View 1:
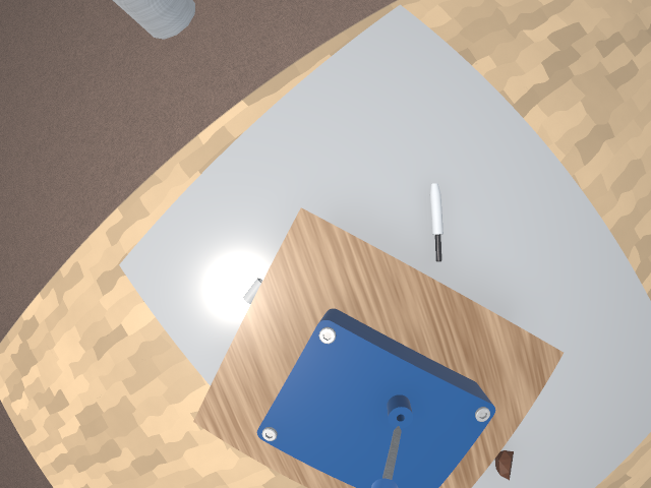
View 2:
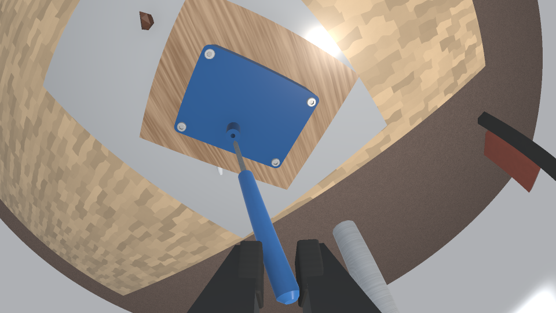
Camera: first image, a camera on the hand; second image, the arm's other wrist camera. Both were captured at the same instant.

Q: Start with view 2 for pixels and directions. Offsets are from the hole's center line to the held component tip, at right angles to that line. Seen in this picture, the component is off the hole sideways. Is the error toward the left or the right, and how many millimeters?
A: Toward the right, 1.2 mm

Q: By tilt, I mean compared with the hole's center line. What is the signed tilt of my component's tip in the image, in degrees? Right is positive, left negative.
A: -8.6°

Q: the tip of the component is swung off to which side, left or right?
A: left

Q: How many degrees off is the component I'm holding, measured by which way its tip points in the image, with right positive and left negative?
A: -8.6°
